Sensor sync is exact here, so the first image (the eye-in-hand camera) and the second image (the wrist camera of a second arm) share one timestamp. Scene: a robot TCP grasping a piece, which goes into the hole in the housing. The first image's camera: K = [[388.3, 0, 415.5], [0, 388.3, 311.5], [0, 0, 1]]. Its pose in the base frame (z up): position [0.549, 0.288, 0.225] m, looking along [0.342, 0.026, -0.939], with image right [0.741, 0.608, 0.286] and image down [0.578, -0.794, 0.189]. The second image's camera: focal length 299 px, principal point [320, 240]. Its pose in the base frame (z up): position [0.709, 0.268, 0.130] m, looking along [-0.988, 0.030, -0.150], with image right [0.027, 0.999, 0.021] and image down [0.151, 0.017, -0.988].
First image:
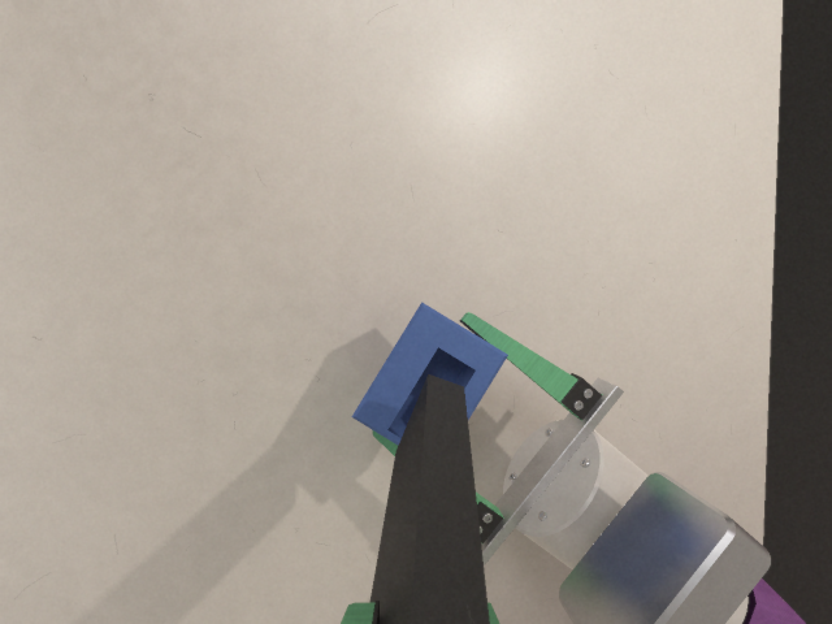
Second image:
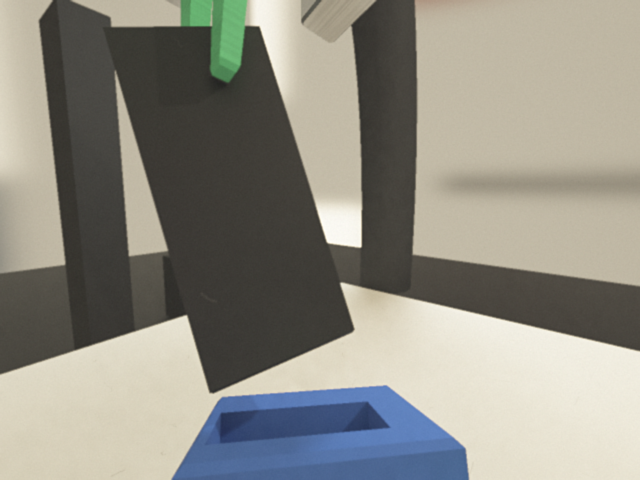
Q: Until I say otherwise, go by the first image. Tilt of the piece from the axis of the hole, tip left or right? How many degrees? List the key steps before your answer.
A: Tip at [428, 419]
50 mm back along its center line: [423, 519]
If it were straight, that would be at [433, 470]
The difference has a component of 10.4 px left
At about 3.54 px/mm, that's 10.4 / 3.54 = 2.9 mm
Its back end leans asin(2.9 / 50) = 3° that way, so its tip points right
Final answer: 3 deg right
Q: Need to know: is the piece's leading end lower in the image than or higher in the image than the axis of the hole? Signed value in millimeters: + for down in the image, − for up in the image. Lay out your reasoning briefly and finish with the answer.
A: Tip at [428, 419], hole at [431, 400]
Gap along the axis ≈ 16.7 mm
Pushed straight in, it lands at [427, 408]
Its miss has a component of 8.3 px down in the image
Scale that way ≈ 2.21 px/mm
Offset = 8.3 / 2.21 = 3.8 mm
Final answer: 3.8
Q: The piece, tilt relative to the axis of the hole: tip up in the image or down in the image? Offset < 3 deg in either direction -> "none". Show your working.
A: Tip at [428, 419]
50 mm back along its center line: [423, 519]
If it were straight, that would be at [433, 470]
The difference has a component of 53.3 px down in the image
At about 3.52 px/mm, that's 53.3 / 3.52 = 15.1 mm
Its back end leans asin(15.1 / 50) = 18° that way, so its tip points up in the image
Final answer: up
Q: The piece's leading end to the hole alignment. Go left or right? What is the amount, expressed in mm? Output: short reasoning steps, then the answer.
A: Tip at [428, 419], hole at [431, 400]
Gap along the axis ≈ 16.7 mm
Pushed straight in, it lands at [427, 408]
Its miss has a component of 3.9 px left
Scale that way ≈ 2.22 px/mm
Offset = 3.9 / 2.22 = 1.8 mm
Final answer: 1.8 mm right
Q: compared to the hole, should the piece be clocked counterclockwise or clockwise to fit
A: clockwise
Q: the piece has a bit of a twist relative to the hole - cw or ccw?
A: ccw
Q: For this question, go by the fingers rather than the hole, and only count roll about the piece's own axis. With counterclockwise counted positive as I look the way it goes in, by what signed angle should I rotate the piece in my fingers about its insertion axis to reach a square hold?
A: 21°
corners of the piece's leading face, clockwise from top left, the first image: [429, 375], [461, 386], [428, 459], [398, 449]
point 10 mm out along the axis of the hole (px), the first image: [432, 405]
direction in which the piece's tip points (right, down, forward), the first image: [0.06, -0.31, 0.95]
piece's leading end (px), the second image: [283, 354]
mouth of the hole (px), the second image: [299, 419]
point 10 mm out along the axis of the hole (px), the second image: [298, 379]
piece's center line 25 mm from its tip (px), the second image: [257, 267]
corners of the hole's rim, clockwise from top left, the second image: [220, 412], [367, 401], [391, 427], [204, 445]
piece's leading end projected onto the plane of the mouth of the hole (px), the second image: [283, 421]
